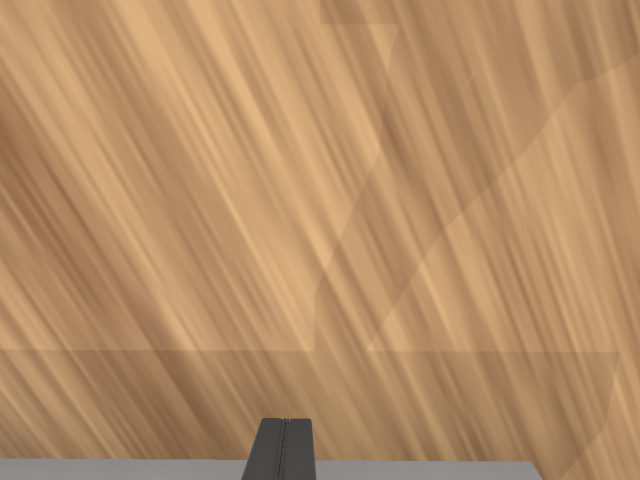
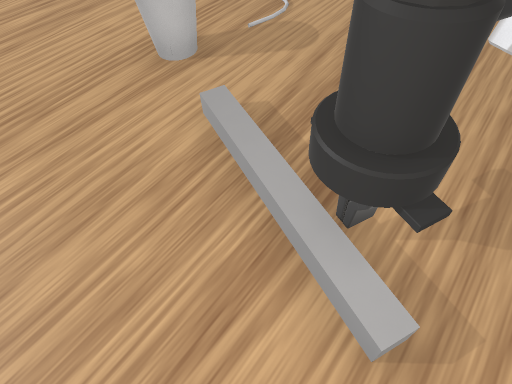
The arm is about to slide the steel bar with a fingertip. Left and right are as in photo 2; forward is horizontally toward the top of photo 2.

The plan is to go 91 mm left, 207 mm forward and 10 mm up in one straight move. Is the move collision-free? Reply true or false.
true
